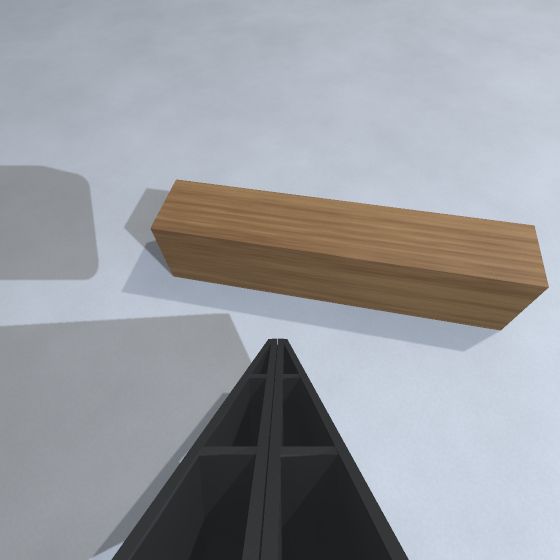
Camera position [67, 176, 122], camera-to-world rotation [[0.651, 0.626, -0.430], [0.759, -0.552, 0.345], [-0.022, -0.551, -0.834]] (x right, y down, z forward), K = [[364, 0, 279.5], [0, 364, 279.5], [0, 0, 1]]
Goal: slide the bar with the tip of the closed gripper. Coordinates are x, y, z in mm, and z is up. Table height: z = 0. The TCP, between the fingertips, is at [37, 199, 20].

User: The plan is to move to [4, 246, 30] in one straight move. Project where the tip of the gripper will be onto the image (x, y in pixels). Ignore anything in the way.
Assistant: [318, 203]

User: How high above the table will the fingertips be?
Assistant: 30 mm

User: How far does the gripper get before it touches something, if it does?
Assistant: About 33 mm
